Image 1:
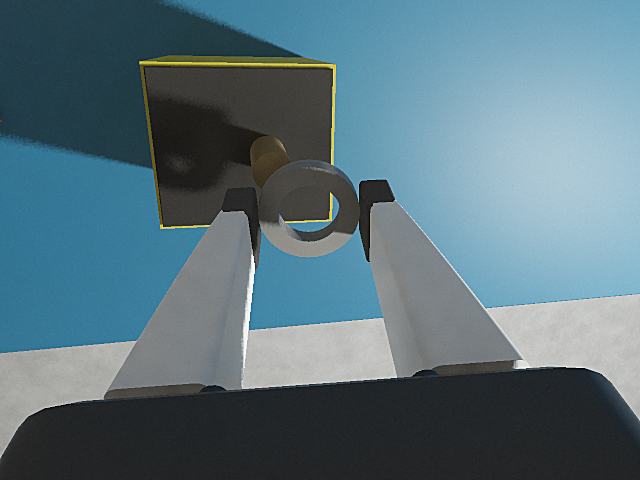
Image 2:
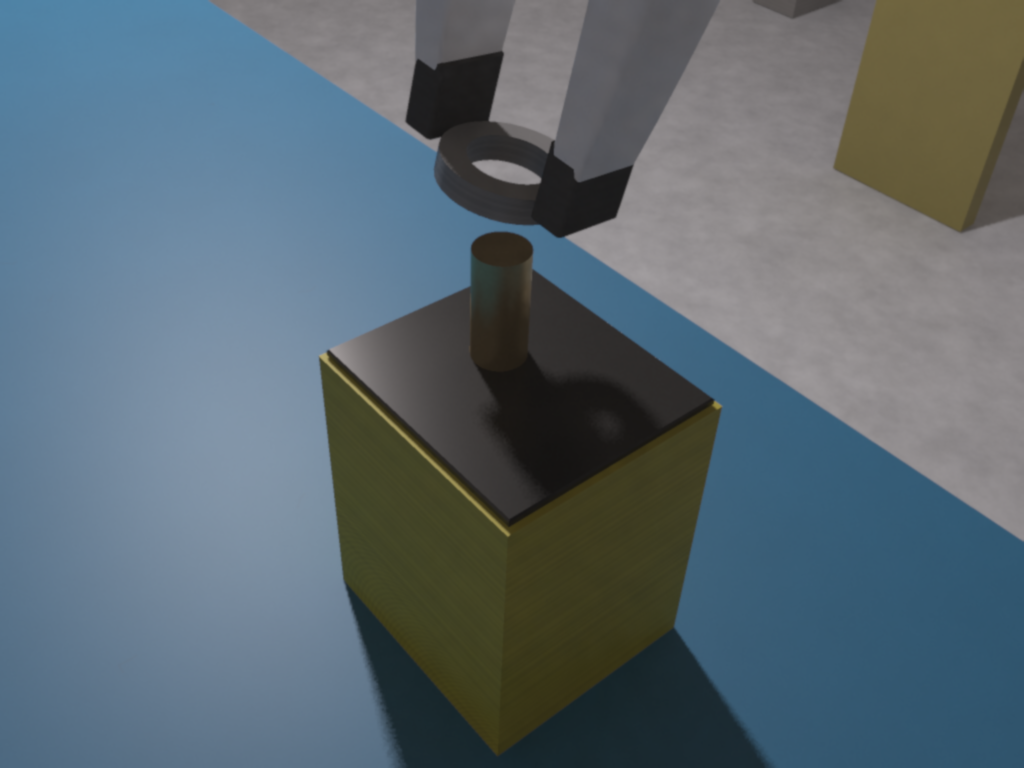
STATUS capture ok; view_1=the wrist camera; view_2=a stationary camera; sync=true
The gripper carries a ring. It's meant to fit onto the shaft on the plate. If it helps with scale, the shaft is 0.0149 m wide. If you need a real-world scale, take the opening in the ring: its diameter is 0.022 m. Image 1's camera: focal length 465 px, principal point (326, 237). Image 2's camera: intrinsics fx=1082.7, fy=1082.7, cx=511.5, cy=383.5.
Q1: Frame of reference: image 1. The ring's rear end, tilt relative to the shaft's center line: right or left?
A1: Left

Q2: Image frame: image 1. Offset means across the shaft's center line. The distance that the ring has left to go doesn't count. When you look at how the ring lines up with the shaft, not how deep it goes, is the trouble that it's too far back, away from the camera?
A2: Yes

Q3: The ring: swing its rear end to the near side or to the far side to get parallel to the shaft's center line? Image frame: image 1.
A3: Near side

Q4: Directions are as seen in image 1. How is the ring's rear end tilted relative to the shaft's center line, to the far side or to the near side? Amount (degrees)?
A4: 5.8 degrees to the far side
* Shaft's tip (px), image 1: (273, 172)
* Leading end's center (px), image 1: (308, 205)
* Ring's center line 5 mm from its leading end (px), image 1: (309, 211)
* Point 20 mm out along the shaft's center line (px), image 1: (277, 188)
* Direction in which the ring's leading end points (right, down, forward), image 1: [-0.06, -0.52, 0.85]
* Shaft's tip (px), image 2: (502, 248)
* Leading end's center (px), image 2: (505, 184)
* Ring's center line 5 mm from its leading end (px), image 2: (509, 166)
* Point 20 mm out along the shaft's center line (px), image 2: (504, 174)
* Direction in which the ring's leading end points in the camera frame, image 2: [-0.22, 0.74, 0.64]
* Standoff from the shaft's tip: 8.1 mm
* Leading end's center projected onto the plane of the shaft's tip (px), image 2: (504, 212)
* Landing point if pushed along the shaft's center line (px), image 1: (305, 198)

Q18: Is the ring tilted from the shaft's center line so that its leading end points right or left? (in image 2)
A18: Left

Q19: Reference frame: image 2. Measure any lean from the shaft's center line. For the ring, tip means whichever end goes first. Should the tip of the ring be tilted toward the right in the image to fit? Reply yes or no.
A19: yes
